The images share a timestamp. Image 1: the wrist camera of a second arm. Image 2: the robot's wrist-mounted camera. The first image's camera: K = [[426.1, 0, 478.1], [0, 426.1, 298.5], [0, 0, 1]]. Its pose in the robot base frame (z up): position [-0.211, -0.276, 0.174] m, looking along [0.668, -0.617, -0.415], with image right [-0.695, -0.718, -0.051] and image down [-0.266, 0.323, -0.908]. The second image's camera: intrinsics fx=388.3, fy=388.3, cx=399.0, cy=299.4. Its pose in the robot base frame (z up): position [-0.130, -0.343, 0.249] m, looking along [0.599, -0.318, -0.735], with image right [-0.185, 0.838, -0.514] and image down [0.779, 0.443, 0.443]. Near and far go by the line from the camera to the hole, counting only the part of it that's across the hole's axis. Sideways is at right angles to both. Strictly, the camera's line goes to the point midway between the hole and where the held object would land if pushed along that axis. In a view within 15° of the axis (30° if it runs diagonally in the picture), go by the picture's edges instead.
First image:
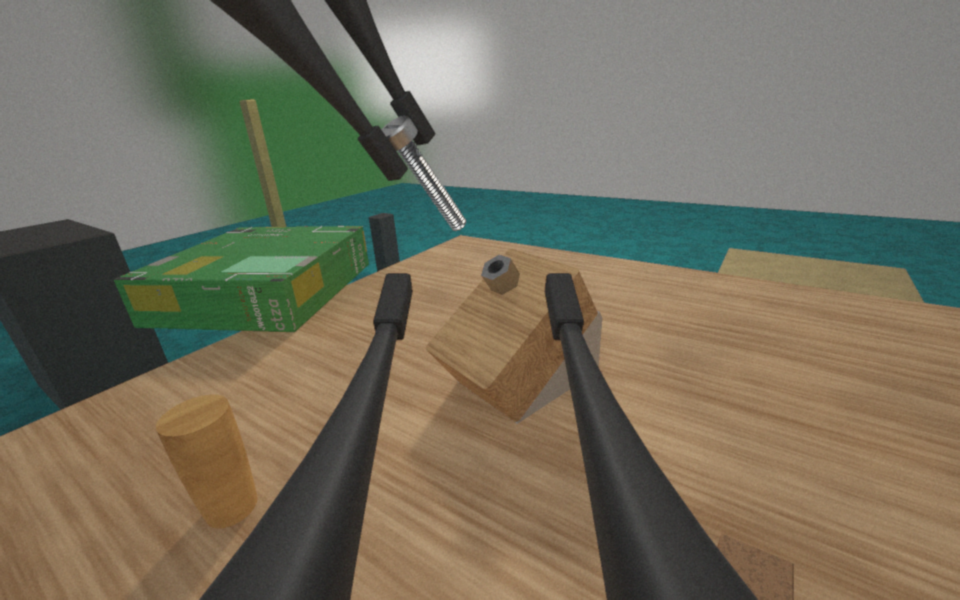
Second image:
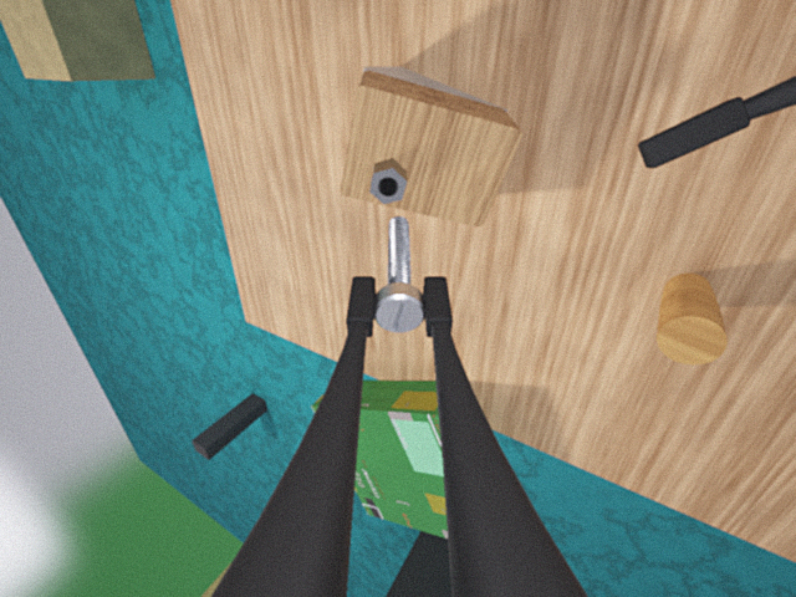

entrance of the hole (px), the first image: [495, 266]
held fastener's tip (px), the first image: [459, 224]
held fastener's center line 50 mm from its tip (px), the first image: [396, 133]
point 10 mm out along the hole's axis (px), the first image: [487, 254]
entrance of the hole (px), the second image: [388, 186]
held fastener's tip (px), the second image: [398, 224]
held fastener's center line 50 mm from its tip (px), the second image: [399, 308]
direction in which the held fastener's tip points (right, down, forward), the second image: [0.00, -0.65, 0.76]
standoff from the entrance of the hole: 35.7 mm
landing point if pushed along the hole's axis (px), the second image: [399, 186]
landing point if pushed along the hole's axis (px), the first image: [491, 274]
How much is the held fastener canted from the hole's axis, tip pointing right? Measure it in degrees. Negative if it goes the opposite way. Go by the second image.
0
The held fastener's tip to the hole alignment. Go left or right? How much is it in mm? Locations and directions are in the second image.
left, 5.0 mm
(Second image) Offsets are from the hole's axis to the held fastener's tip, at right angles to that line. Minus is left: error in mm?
5.0 mm
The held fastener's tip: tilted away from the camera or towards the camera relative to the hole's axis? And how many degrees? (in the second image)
towards, 1°
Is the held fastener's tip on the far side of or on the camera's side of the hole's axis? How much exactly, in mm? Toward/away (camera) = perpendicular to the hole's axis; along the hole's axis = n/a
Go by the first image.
camera's side, 3.3 mm
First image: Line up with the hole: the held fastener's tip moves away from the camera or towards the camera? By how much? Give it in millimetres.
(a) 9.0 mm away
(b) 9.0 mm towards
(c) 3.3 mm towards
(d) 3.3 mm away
d
